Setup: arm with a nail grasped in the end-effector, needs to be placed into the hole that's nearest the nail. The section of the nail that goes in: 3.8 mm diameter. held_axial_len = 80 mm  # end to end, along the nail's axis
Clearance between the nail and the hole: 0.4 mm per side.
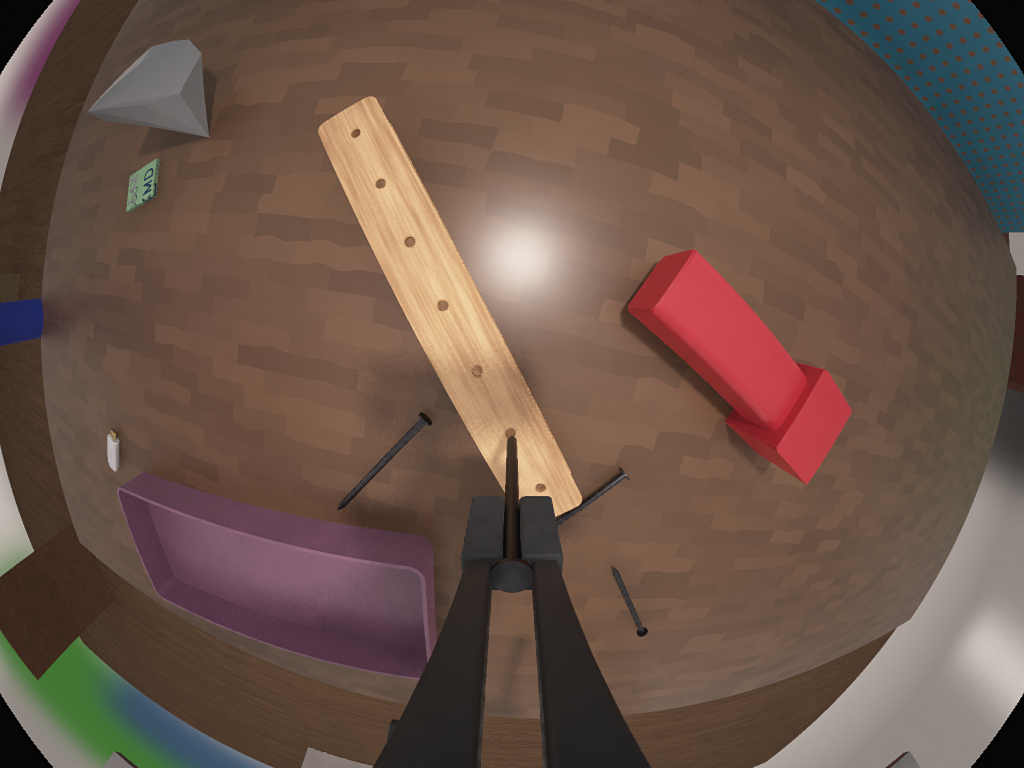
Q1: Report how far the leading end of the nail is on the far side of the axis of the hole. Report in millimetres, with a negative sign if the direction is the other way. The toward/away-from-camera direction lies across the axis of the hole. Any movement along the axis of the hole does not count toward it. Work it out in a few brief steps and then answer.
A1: Tip at (511, 436), hole at (510, 433)
Gap along the axis ≈ 12.1 mm
Pushed straight in, it lands at (510, 426)
Its miss has a component of 7.2 px to the near side
Scale that way ≈ 2.27 px/mm
Offset = 7.2 / 2.27 = 3.2 mm
So: -3.2
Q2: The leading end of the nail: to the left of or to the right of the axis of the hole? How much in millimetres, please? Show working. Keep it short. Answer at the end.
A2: Tip at (511, 436), hole at (510, 433)
Gap along the axis ≈ 12.1 mm
Pushed straight in, it lands at (510, 426)
Its miss has a component of 1.2 px right
Scale that way ≈ 2.41 px/mm
Offset = 1.2 / 2.41 = 0.5 mm
So: right, 0.5 mm
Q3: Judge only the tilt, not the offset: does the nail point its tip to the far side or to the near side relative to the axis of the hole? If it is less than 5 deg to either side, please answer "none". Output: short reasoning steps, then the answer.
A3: Tip at (511, 436)
50 mm back along its center line: (511, 501)
If it were straight, that would be at (520, 501)
The difference has a component of 0.9 px to the near side
At about 3.3 px/mm, that's 0.9 / 3.3 = 0.3 mm
Its back end leans asin(0.3 / 50) = 0° that way
So: none
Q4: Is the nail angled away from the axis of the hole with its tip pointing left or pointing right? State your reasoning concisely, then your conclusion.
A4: Tip at (511, 436)
50 mm back along its center line: (511, 501)
If it were straight, that would be at (520, 501)
The difference has a component of 8.2 px left
At about 3.88 px/mm, that's 8.2 / 3.88 = 2.1 mm
Its back end leans asin(2.1 / 50) = 2° that way, so its tip points right
So: right
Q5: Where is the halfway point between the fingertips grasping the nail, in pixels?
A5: (512, 512)
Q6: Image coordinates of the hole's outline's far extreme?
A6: (511, 438)
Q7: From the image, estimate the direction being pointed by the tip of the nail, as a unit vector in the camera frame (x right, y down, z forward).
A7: [0.00, -0.20, 0.98]
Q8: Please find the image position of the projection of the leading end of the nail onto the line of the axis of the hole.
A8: (511, 443)
